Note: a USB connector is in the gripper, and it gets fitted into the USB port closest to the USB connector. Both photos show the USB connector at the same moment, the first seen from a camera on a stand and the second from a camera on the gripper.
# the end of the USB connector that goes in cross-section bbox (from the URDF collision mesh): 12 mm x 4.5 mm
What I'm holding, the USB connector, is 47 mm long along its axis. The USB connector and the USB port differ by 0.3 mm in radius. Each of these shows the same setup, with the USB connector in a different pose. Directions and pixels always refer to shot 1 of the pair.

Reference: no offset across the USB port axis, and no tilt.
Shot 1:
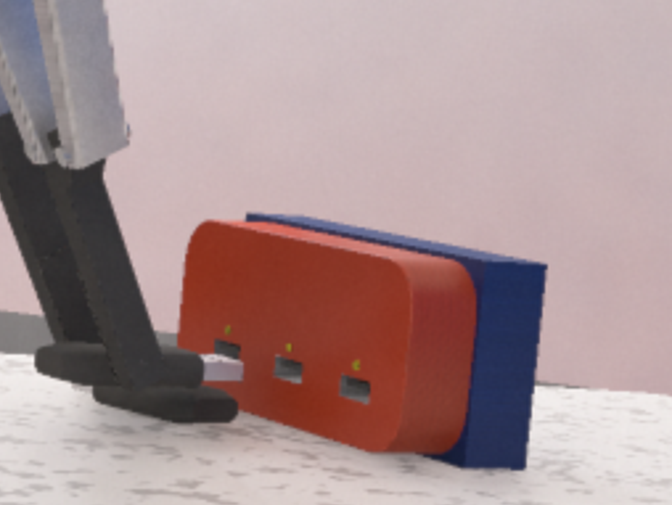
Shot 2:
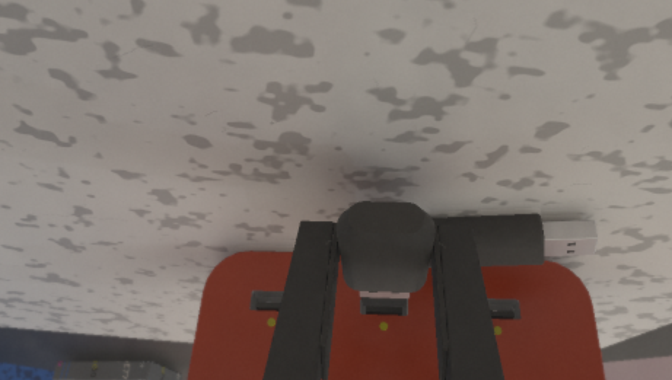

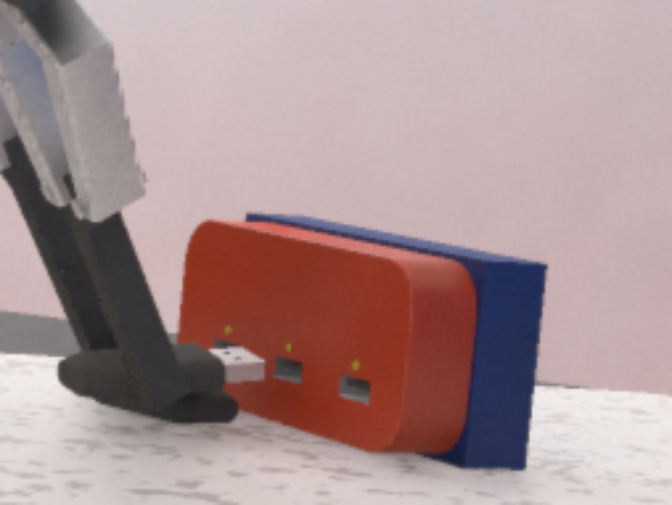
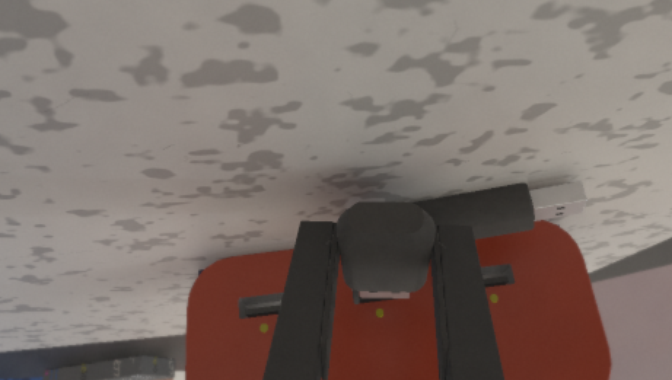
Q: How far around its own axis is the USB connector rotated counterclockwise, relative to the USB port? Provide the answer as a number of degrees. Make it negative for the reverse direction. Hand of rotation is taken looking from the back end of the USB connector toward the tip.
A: -8
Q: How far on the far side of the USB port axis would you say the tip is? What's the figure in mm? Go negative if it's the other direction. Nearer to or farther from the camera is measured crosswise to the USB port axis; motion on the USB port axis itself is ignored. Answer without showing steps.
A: +2
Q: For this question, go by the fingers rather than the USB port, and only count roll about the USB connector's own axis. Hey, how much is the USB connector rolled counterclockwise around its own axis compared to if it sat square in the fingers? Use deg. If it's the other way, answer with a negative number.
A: +1
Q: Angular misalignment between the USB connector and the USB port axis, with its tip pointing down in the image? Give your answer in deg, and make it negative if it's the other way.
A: -5
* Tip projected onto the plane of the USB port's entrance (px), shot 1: (285, 364)

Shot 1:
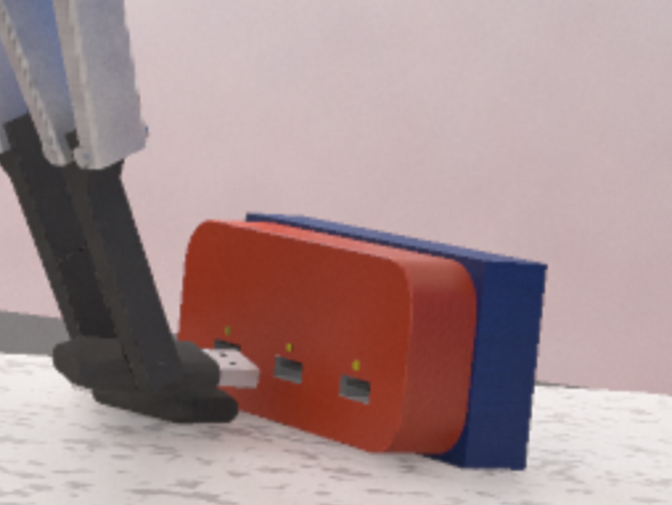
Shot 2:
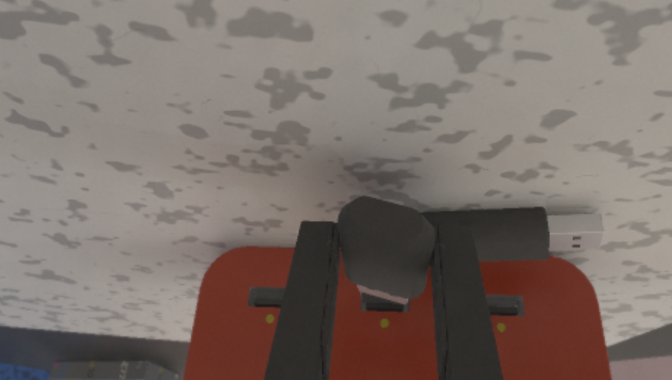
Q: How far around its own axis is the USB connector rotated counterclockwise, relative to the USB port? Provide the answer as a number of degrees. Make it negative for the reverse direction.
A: -14
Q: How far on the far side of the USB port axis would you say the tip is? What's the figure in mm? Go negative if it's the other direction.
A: 0
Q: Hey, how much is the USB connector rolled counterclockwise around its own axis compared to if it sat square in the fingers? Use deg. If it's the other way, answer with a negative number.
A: -14
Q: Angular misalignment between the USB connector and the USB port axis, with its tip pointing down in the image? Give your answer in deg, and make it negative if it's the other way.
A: 0
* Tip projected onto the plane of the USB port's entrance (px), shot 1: (288, 369)

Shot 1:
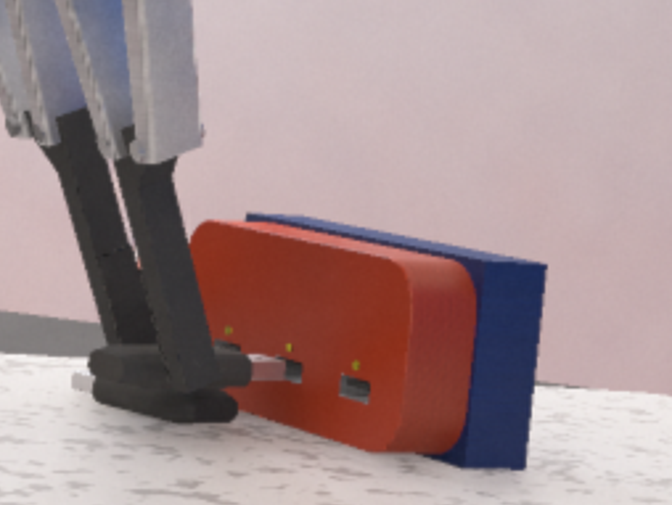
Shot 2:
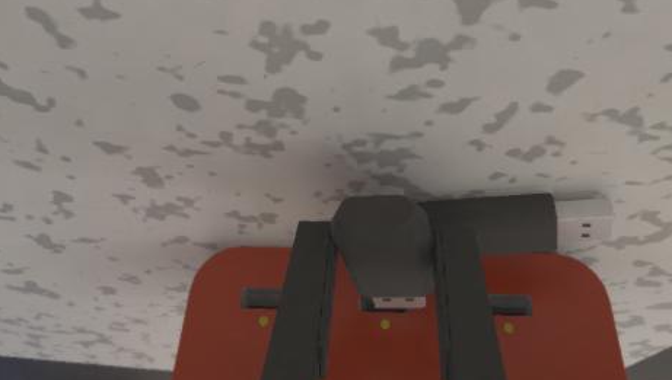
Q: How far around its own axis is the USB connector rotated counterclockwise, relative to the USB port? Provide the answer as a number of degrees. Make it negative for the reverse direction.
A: 0
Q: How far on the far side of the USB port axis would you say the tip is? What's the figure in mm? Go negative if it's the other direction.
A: +4
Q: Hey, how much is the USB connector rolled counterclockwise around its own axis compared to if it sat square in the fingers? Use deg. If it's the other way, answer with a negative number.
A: 0
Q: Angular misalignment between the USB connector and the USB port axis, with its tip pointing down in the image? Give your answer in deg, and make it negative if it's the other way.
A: -1
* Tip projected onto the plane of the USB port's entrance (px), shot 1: (280, 367)

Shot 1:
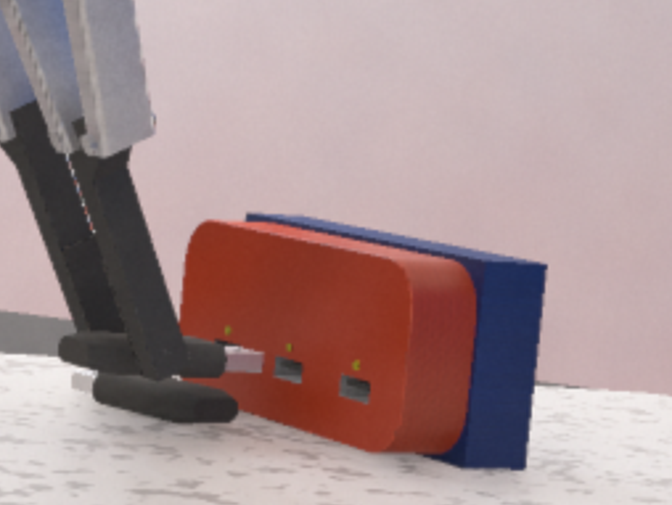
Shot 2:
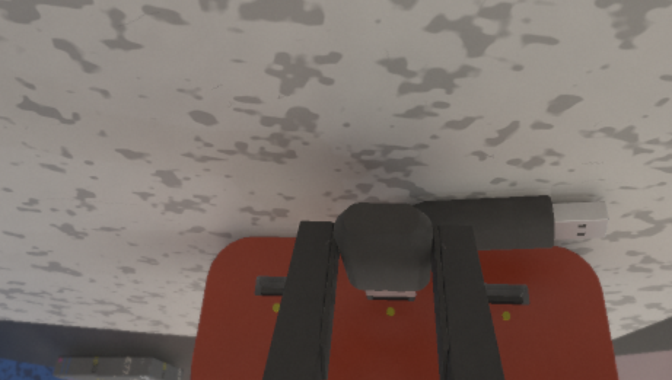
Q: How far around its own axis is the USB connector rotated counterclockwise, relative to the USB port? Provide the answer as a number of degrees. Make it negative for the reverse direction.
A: 0
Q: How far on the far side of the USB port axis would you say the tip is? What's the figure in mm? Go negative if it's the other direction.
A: 0
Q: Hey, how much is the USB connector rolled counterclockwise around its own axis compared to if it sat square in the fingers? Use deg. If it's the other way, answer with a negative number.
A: 0
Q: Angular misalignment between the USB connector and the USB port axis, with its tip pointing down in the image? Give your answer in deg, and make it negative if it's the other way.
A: +1
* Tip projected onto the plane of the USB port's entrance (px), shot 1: (289, 360)
